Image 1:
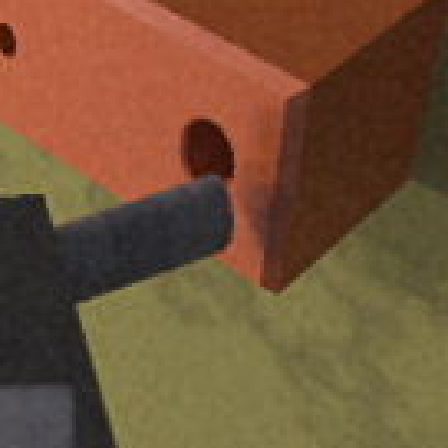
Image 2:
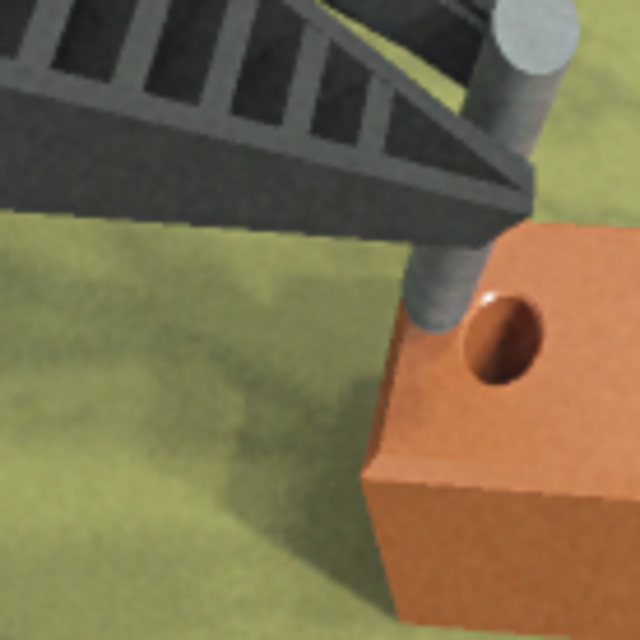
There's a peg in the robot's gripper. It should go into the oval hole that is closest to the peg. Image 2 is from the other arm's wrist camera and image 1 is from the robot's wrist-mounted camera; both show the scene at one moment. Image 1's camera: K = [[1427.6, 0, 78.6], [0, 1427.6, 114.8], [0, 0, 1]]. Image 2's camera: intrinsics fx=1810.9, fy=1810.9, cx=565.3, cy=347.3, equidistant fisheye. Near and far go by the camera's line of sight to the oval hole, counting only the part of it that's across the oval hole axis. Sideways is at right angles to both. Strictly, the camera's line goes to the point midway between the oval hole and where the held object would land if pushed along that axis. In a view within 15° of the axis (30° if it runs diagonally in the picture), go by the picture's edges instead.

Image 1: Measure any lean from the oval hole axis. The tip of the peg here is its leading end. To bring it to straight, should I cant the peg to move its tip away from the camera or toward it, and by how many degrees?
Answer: Tip away from the camera, 8°
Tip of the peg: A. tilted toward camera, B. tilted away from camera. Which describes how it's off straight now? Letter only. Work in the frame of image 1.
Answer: A
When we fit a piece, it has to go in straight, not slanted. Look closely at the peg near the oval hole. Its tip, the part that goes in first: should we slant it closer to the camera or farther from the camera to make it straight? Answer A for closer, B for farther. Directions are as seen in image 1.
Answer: B
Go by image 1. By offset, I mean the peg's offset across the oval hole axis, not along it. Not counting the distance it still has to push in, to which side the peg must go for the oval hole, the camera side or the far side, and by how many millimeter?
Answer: To the far side, 2 mm.
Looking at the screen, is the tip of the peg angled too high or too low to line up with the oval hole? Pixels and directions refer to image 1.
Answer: Too low
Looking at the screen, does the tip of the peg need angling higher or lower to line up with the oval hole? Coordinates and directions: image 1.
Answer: Higher
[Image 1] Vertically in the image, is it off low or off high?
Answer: Low
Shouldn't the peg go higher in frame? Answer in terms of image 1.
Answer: Yes
